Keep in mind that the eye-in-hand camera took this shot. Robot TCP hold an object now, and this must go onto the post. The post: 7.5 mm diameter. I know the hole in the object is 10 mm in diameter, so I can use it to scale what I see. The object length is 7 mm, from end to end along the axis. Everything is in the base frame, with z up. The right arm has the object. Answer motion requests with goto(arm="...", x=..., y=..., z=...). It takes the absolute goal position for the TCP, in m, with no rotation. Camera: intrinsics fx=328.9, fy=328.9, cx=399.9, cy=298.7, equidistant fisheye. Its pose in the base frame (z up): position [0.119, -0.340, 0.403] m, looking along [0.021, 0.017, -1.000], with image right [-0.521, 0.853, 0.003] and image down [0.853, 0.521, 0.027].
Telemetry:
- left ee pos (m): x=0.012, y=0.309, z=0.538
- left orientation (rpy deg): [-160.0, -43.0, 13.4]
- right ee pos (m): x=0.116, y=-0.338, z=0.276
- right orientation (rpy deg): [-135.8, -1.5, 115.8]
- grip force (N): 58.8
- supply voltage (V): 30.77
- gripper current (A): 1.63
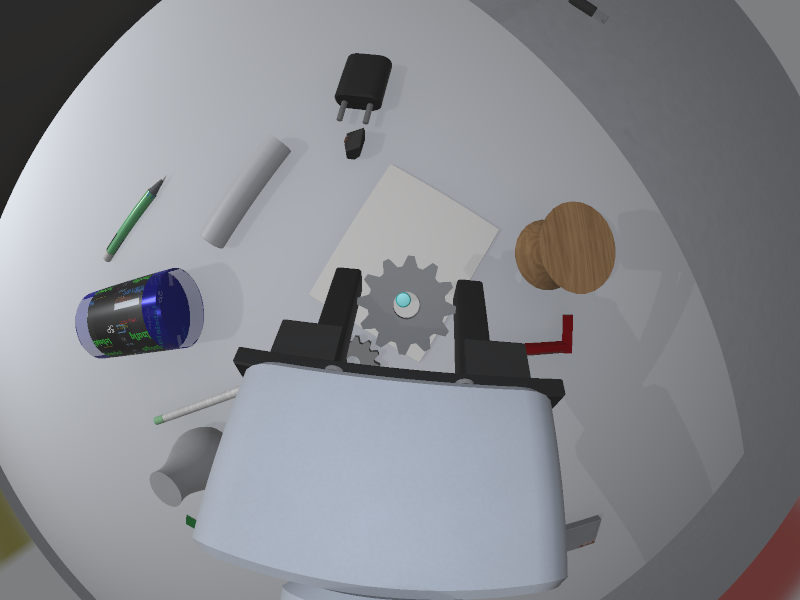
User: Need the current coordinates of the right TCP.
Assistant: x=0.116, y=-0.338, z=0.276
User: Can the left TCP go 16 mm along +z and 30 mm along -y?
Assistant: goto(arm="left", x=0.012, y=0.279, z=0.554)
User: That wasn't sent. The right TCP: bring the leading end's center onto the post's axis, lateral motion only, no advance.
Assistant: goto(arm="right", x=0.116, y=-0.339, z=0.276)
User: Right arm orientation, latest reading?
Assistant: [-135.8, -1.5, 115.8]
